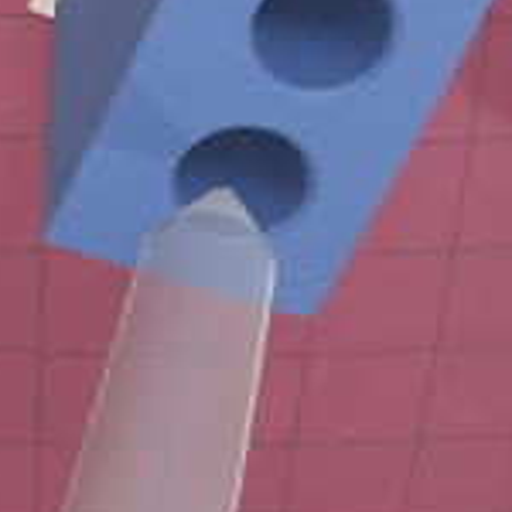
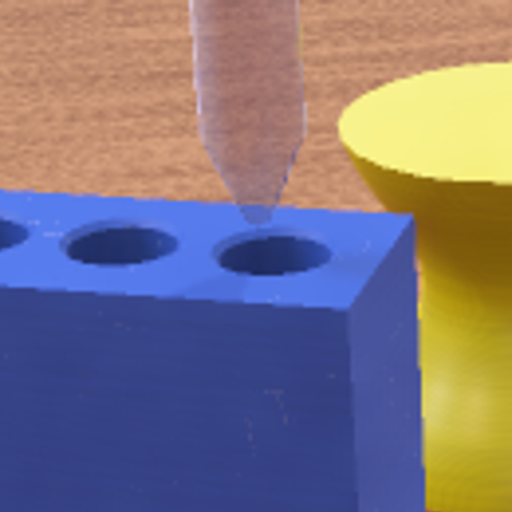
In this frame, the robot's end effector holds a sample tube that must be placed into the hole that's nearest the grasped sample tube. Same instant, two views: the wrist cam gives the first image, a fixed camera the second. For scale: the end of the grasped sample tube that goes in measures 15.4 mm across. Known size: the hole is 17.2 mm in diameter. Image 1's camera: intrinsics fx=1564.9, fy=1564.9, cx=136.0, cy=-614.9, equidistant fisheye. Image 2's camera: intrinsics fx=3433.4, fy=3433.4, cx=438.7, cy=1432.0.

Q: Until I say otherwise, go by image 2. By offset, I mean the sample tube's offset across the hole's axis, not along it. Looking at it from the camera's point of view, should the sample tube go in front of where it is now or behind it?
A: behind
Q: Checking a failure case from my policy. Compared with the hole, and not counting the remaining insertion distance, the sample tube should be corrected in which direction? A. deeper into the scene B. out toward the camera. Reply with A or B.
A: A
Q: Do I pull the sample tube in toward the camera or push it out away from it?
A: Push it out away from the camera, 3.1 mm.
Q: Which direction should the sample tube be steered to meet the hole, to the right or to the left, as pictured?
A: It should be steered to the right.
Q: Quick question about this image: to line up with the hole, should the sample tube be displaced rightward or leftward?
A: It should be displaced rightward.
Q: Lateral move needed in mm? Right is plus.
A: 2.2 mm
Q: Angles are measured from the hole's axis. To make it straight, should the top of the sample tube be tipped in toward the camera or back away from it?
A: It should be tipped 11 degrees back away from the camera.
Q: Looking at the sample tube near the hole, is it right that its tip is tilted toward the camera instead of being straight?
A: No
